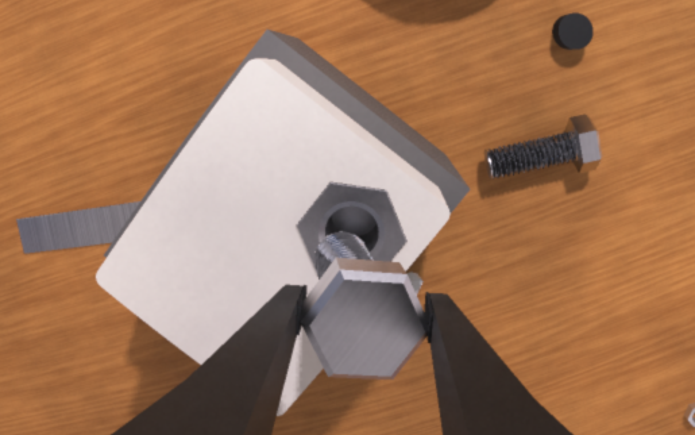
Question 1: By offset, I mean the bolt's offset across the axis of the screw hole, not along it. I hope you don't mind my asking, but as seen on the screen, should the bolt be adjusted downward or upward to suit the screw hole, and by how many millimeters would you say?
Upward, 1.1 mm
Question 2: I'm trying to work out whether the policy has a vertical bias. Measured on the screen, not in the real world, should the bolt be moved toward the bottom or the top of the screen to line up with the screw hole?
Top
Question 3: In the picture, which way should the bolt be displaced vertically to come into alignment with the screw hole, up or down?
Up
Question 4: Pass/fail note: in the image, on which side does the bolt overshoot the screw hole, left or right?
Left
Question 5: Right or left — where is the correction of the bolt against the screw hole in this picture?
Right
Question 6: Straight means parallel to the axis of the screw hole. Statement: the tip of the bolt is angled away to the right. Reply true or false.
false
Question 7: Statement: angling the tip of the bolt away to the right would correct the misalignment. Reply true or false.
true
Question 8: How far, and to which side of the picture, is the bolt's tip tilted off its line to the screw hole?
8.9° to the left
